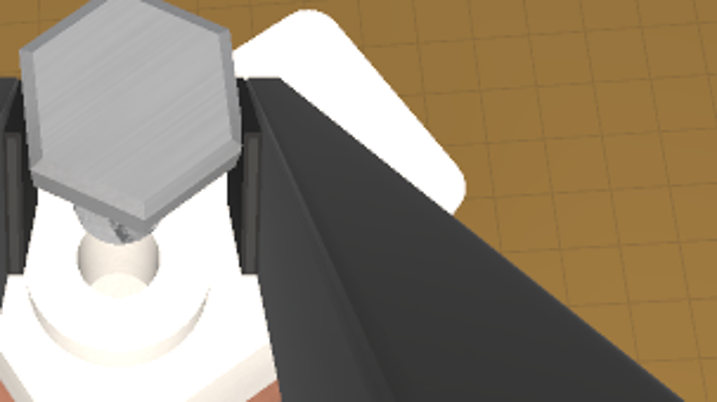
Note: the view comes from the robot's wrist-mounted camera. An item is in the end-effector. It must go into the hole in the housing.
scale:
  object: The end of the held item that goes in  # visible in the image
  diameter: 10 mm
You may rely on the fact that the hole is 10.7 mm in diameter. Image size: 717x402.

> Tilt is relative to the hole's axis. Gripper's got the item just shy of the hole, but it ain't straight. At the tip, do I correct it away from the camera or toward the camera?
Toward
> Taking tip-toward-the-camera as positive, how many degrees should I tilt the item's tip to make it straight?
9.8 degrees
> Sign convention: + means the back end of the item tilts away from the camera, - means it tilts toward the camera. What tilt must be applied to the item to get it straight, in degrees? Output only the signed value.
+9.8
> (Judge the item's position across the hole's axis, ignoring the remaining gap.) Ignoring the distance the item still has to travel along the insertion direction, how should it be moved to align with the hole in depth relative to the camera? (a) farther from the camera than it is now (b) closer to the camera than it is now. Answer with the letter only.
a
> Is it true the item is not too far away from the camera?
Yes
